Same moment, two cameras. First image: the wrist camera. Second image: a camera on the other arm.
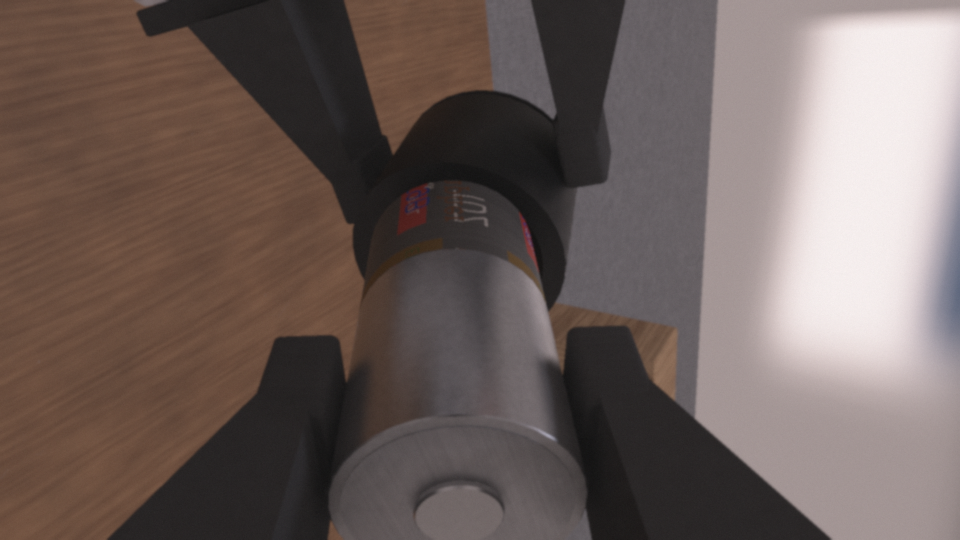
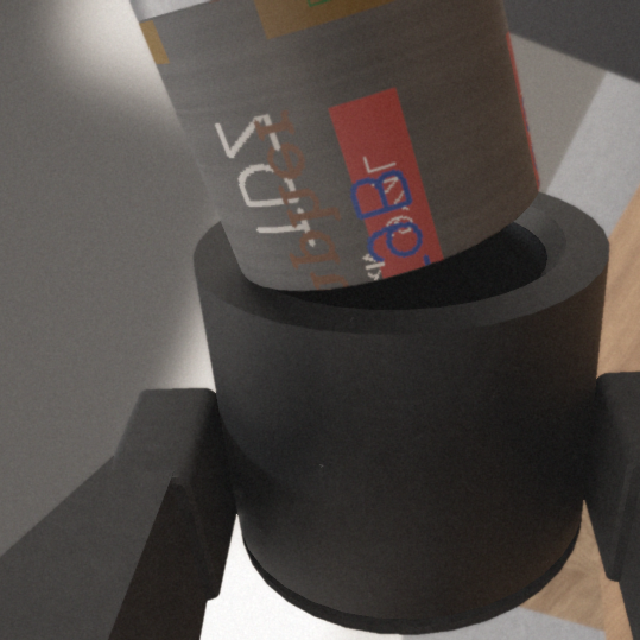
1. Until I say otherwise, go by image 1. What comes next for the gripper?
Swing the grasped battery's back end 12° left and 7° to the far side, pivoting on its leading end. Shift the grasped battery 2 mm right and 5 mm to the far side. Then slide it straight in.
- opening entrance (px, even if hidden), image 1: x=456, y=260
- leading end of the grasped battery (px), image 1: x=451, y=252
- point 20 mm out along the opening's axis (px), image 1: x=433, y=321
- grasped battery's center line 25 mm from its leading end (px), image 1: x=453, y=328
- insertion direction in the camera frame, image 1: [0.19, -0.59, 0.79]
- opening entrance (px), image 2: x=402, y=235
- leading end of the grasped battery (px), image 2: x=389, y=219
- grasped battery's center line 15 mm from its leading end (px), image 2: x=346, y=80
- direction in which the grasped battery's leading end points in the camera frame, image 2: [0.26, 0.86, 0.45]
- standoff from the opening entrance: 4 mm
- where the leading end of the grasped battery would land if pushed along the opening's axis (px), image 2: x=390, y=252
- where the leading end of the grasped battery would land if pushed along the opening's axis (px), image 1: x=455, y=241
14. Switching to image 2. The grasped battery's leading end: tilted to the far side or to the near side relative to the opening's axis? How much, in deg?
near side, 1°
